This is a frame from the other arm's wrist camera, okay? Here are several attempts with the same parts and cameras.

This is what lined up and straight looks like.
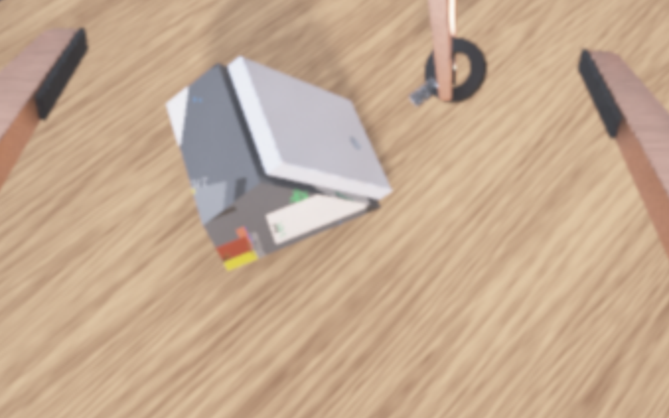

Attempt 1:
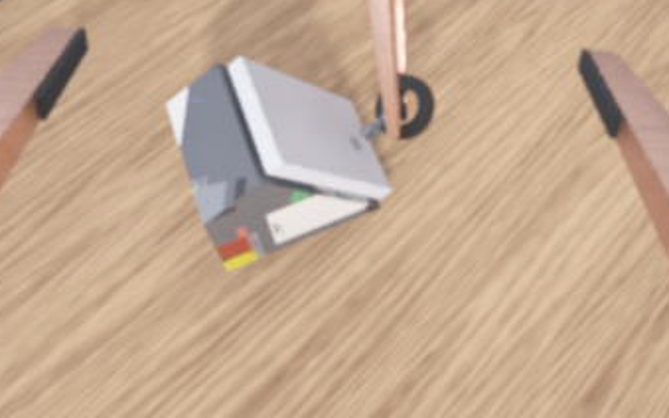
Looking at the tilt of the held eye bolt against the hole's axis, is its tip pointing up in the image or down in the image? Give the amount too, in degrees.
down, 0.2 degrees
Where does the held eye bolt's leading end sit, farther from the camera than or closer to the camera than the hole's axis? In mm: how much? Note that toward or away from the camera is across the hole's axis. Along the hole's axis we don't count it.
0.0 mm
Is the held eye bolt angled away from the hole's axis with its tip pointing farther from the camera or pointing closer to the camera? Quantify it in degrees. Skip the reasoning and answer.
0.0 degrees

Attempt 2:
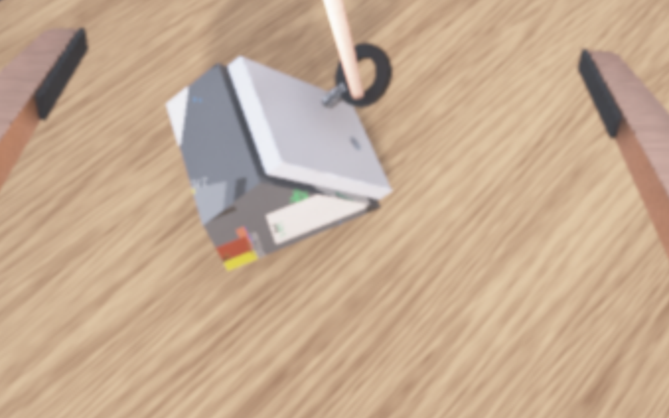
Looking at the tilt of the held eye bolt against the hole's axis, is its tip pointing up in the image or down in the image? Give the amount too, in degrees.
up, 0.2 degrees
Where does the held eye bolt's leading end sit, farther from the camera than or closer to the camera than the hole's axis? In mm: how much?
closer, 1.3 mm
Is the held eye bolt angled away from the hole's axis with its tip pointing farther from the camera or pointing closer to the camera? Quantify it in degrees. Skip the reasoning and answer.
farther, 4.5 degrees
